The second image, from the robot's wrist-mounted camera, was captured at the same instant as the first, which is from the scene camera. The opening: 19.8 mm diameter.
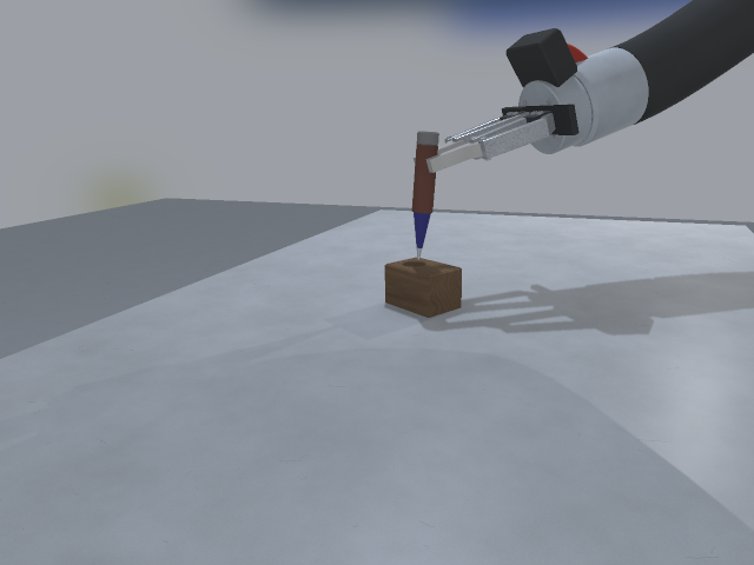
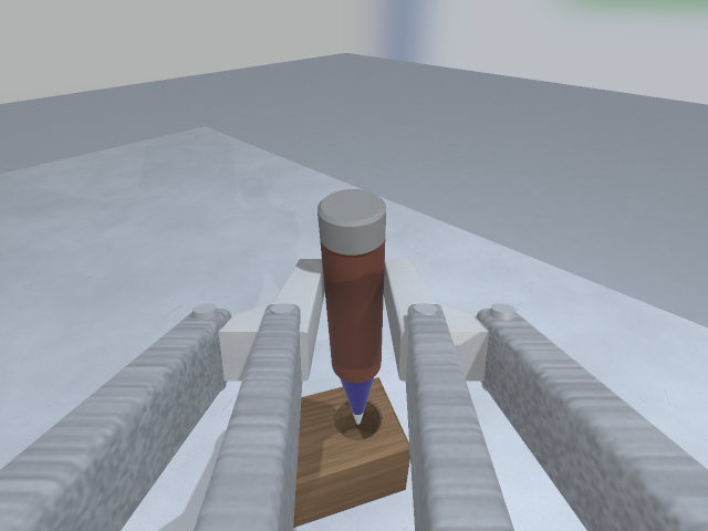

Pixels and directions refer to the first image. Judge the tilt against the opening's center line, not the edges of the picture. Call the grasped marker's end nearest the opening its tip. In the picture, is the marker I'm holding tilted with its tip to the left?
Yes
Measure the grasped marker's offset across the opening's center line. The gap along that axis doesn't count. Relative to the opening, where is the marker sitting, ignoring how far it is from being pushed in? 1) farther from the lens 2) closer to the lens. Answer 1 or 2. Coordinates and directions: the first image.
1
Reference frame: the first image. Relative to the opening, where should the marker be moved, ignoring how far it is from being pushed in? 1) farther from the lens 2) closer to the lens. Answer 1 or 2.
2
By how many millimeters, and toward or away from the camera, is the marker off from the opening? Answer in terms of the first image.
2.1 mm away from the camera.
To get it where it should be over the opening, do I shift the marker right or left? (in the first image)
left
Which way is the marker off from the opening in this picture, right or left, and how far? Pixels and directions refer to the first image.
Right, 4.2 mm
